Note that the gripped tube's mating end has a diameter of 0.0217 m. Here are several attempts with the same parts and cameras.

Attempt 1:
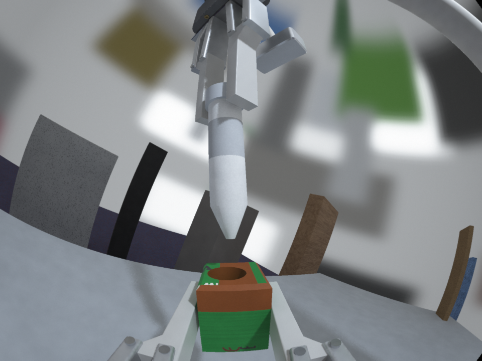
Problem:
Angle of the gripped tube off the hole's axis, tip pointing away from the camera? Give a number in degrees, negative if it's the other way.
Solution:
-1
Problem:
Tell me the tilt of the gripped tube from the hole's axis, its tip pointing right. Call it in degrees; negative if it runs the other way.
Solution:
+2
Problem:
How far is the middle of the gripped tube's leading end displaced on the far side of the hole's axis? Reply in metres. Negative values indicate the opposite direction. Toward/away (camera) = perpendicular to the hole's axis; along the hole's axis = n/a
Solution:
+0.0018
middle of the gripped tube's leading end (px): (230, 238)
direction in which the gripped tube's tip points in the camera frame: [0.05, 0.99, -0.14]

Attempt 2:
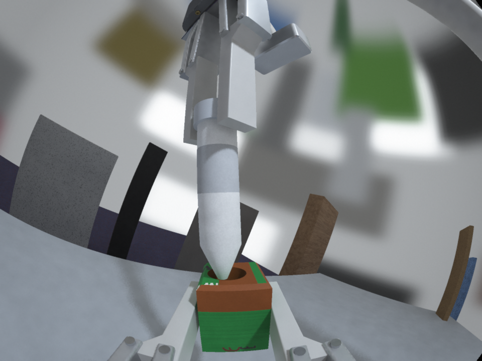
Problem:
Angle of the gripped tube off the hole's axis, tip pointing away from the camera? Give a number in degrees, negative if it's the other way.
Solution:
+2
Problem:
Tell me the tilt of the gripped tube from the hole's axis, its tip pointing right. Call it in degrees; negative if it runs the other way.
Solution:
+2
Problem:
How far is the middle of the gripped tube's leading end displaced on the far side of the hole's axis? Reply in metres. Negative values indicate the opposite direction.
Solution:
-0.0083
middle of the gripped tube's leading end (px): (222, 277)
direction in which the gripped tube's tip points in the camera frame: [0.04, 0.99, -0.09]

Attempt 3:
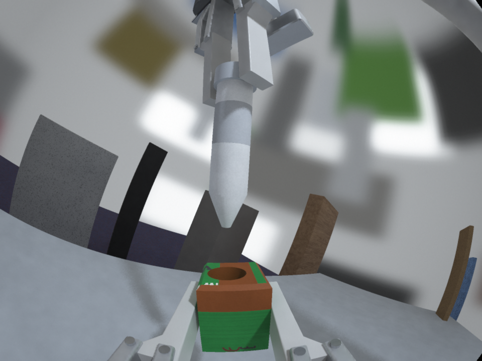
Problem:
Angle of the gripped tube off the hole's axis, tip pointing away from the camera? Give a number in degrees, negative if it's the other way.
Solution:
+10
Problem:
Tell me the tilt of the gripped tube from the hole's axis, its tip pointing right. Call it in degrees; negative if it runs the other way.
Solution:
-3
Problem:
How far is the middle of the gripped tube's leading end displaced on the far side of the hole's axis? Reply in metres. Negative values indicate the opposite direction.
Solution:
+0.0022
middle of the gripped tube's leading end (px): (226, 226)
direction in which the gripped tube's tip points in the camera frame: [-0.06, 1.00, 0.04]
